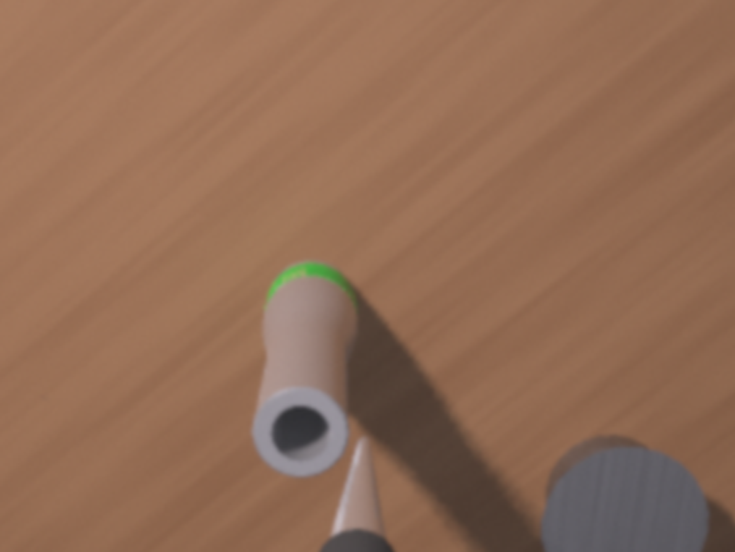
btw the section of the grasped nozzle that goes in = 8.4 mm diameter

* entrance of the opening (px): (300, 433)
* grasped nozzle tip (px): (364, 442)
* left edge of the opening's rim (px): (271, 433)
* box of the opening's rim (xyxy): [271, 405, 330, 460]
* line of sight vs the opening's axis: 19.4°
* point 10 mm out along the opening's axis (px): (298, 455)
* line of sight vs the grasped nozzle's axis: 21.6°
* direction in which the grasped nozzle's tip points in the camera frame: [0.04, -0.31, 0.95]
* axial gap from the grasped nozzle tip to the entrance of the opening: 5.1 mm
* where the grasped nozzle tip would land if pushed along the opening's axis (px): (363, 431)
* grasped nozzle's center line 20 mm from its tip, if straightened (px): (367, 489)
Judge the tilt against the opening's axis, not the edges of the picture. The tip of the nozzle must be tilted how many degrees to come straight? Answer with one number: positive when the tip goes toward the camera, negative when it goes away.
-1.8°
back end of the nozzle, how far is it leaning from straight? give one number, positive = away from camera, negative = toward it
+1.8°
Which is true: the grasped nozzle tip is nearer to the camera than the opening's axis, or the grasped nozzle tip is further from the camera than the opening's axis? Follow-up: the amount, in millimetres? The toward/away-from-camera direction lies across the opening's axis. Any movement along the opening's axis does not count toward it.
nearer, 0.5 mm
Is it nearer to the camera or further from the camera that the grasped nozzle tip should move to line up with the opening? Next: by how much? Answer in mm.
further, 0.5 mm
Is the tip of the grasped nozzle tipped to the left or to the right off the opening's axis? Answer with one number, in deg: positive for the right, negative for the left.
2.3
